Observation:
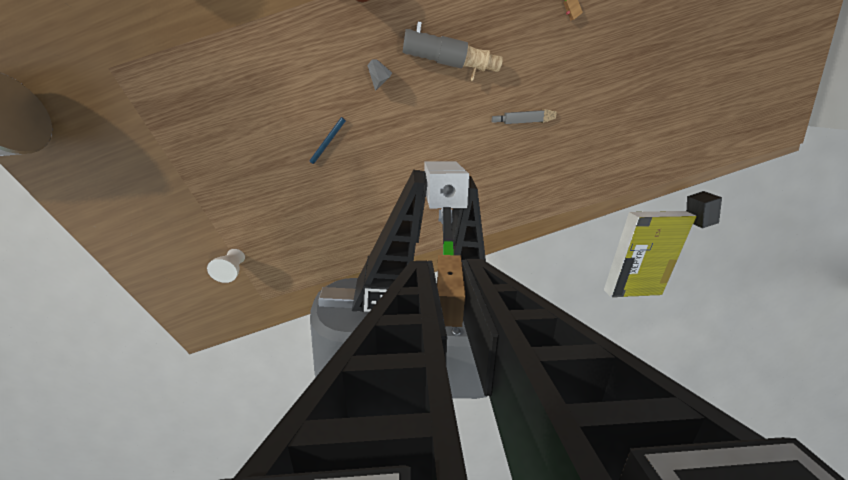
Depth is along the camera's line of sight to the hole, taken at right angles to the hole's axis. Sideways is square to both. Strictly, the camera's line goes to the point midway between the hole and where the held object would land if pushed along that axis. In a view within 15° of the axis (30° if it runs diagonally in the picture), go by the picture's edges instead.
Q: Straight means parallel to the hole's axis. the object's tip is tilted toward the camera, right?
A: yes

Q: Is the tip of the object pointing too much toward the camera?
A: Yes

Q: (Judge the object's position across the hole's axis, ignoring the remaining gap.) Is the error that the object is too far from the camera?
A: Yes

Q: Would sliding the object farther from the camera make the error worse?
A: Yes

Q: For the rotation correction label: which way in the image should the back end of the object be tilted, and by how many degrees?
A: Right, 9°

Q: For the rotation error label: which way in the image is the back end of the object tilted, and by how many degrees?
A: Left, 9°

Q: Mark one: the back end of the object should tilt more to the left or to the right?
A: right

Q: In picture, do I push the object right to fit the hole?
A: Yes

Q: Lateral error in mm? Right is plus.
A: -4.3 mm

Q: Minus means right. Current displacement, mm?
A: 4.3 mm
